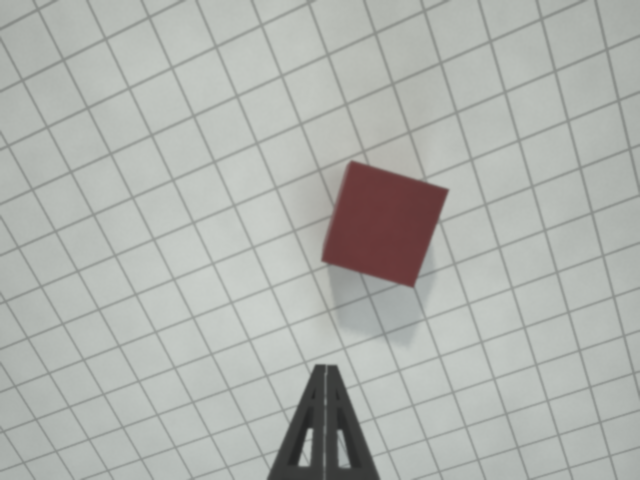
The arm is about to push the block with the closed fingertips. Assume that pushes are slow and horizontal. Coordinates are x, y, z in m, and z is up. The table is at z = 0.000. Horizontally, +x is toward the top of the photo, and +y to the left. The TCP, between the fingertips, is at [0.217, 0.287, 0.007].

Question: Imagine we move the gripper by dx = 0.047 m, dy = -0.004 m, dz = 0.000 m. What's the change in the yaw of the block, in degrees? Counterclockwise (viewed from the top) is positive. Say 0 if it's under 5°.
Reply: -8

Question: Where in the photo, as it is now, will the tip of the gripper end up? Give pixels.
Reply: [339, 245]

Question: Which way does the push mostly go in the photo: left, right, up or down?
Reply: up

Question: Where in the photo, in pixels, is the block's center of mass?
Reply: [376, 221]

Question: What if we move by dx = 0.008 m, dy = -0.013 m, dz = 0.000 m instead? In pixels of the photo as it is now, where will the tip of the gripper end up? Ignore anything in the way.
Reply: [362, 350]

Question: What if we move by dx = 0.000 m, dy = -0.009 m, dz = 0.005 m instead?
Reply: [349, 377]

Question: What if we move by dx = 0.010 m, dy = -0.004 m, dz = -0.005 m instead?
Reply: [337, 337]
